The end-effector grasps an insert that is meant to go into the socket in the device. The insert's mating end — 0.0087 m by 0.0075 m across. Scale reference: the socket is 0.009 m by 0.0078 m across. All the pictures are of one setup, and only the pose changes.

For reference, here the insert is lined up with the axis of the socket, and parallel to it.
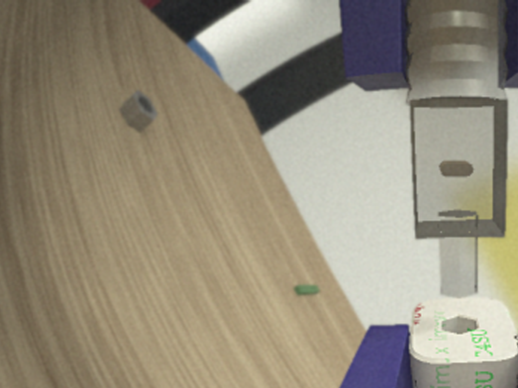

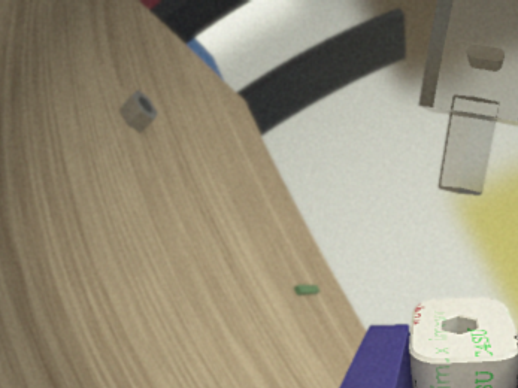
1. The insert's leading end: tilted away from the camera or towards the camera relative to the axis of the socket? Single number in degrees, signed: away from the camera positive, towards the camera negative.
1
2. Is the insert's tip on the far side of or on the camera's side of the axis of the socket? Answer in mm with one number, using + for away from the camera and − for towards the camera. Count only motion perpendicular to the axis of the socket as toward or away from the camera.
-6.5
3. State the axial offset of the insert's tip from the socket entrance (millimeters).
29.7

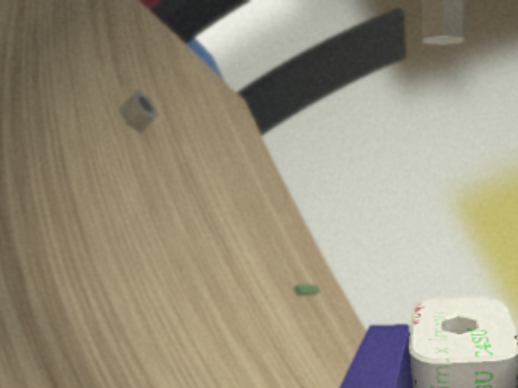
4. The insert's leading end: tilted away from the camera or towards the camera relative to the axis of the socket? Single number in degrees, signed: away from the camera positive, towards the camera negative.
1
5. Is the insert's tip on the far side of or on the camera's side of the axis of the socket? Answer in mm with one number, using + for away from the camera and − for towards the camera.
0.5
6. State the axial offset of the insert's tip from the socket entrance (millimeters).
58.8

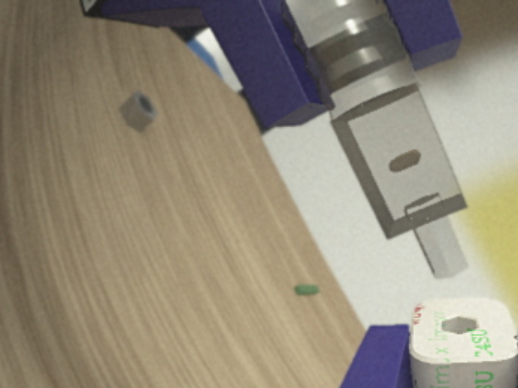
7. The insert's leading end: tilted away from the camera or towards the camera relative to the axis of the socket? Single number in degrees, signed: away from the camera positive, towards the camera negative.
3
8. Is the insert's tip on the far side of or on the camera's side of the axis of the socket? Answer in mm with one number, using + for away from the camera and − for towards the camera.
3.7
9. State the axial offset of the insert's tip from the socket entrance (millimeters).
11.1

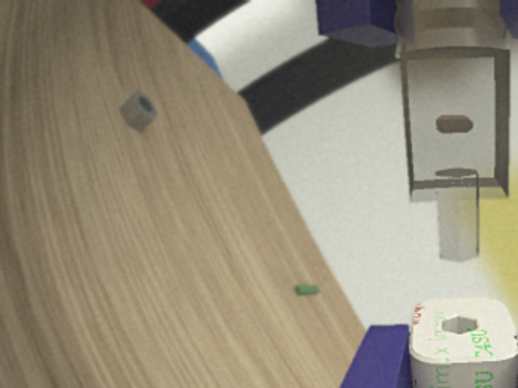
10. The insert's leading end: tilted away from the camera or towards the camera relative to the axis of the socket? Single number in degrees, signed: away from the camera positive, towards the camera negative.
7
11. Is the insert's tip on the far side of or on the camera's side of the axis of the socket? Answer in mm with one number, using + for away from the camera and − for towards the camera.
-1.8
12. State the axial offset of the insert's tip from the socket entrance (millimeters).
16.4

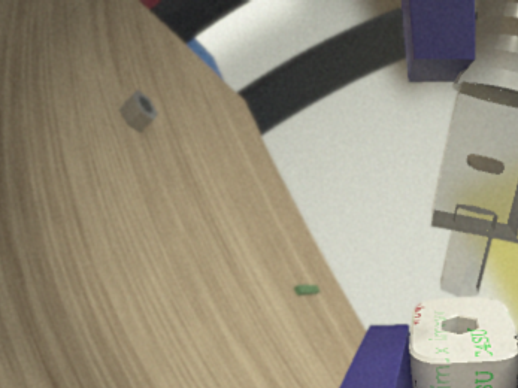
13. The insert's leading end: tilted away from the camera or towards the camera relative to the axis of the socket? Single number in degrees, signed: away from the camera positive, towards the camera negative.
0
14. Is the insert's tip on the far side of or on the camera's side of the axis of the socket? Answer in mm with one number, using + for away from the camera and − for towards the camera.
-3.2
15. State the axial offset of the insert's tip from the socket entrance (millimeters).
9.5

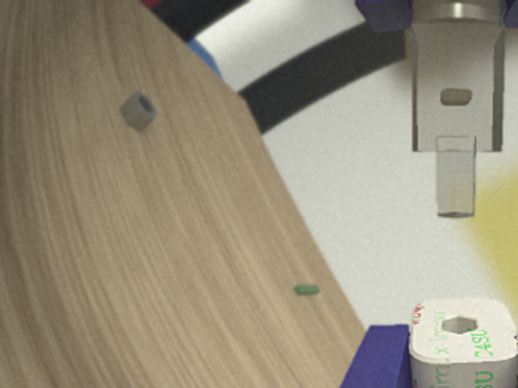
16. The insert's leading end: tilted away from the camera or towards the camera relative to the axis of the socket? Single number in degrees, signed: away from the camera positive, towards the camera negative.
-1
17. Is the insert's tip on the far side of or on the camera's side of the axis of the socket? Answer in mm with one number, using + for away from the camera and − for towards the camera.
4.6
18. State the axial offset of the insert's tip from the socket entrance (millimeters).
23.0
